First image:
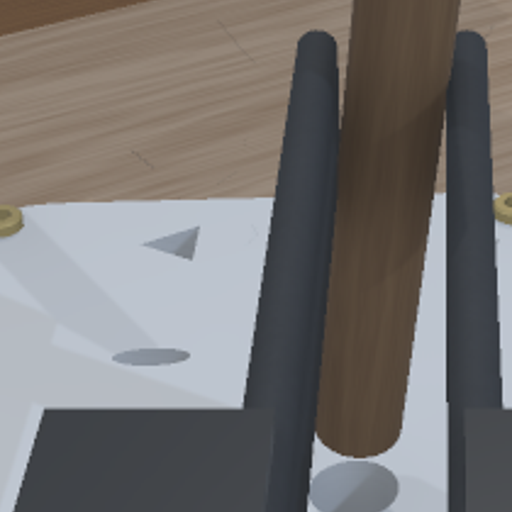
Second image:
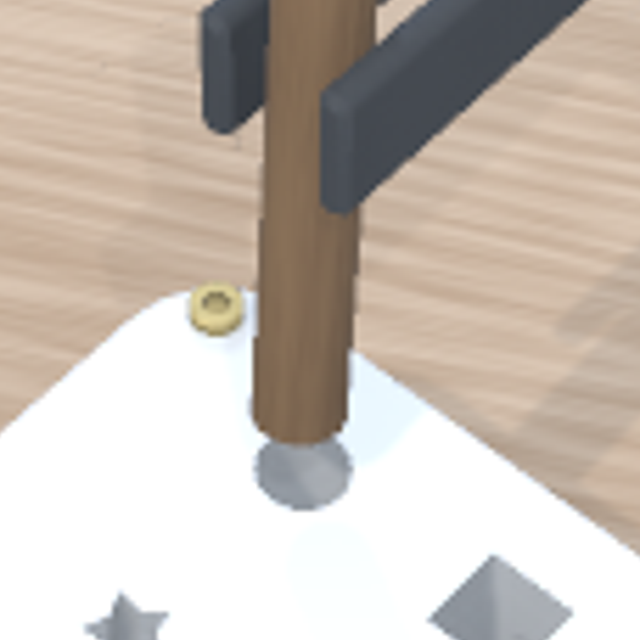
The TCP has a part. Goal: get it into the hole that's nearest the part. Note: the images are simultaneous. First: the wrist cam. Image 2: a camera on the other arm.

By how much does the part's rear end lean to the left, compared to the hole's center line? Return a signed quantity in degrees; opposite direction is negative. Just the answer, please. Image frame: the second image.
-1

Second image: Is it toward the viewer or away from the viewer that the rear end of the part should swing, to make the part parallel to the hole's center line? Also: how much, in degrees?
14° toward

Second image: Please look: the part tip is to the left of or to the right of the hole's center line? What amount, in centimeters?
0.06 cm left

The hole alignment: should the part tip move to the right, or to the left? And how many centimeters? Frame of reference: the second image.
0.06 cm right
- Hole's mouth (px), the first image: (353, 489)
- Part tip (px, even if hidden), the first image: (357, 426)
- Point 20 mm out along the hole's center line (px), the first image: (342, 315)
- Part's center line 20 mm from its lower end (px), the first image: (374, 274)
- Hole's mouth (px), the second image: (303, 469)
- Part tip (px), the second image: (298, 417)
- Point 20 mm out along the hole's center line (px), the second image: (308, 334)
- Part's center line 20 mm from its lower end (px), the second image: (309, 235)
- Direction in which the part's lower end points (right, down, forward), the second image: [-0.05, 0.73, 0.69]
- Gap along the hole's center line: 0.74 cm
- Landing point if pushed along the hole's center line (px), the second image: (297, 465)
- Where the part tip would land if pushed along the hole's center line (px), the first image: (361, 488)
